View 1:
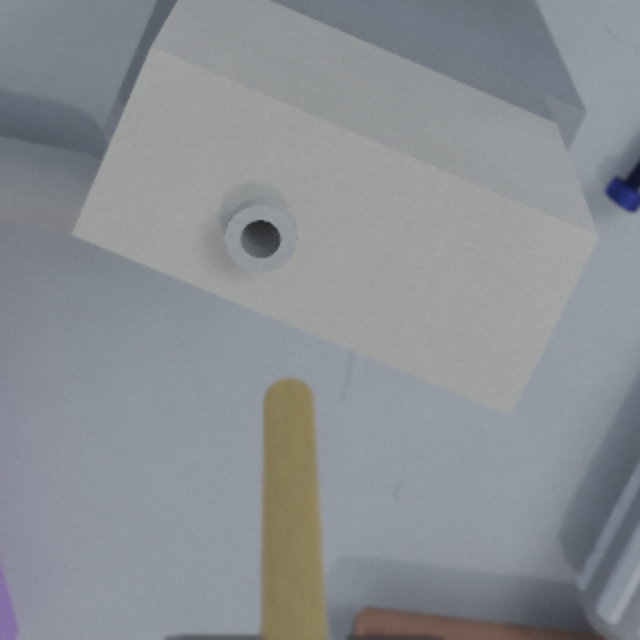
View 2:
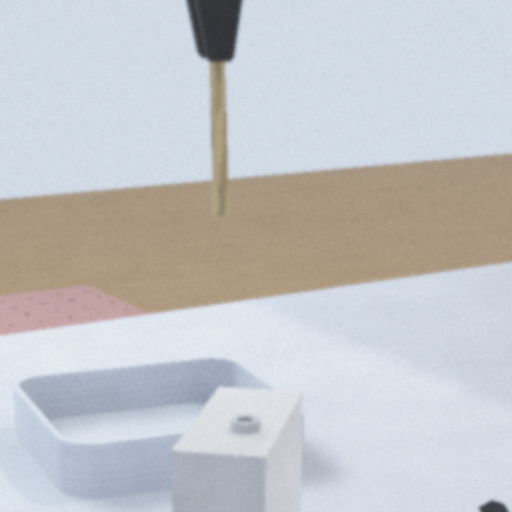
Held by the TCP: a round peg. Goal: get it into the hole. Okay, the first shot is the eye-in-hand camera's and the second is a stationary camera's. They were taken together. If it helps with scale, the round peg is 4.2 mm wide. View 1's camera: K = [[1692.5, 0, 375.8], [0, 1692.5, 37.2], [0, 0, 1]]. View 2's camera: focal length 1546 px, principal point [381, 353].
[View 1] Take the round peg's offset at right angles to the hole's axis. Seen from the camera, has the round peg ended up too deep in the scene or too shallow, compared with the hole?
Too shallow
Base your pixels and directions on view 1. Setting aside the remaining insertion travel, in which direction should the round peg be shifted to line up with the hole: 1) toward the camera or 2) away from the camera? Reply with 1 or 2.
2
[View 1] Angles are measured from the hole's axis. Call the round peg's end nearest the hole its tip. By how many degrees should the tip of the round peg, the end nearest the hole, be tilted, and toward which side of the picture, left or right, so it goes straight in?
3° to the right
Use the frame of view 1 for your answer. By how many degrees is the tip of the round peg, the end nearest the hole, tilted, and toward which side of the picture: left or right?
3° to the left
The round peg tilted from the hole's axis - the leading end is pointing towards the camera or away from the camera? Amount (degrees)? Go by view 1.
away, 1 deg
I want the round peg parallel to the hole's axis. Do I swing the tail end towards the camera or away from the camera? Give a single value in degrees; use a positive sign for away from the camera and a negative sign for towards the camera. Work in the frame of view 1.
1
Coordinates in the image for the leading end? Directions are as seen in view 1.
[288, 401]
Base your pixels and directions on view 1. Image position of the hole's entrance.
[260, 239]
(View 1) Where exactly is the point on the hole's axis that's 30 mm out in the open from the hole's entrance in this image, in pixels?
[239, 344]
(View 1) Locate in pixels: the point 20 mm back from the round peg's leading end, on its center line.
[291, 519]
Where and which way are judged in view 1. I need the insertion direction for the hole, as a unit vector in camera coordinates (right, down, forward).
[0.00, -0.22, 0.98]
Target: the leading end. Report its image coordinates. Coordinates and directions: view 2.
[221, 215]
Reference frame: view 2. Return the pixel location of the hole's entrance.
[245, 419]
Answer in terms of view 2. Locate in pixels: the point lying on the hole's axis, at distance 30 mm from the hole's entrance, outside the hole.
[245, 309]
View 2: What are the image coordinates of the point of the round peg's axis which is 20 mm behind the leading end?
[219, 137]
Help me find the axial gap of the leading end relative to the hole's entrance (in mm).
54.0 mm
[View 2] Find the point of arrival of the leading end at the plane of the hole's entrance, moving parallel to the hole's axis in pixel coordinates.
[221, 413]
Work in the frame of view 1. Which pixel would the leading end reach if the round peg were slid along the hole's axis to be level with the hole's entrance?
[313, 196]
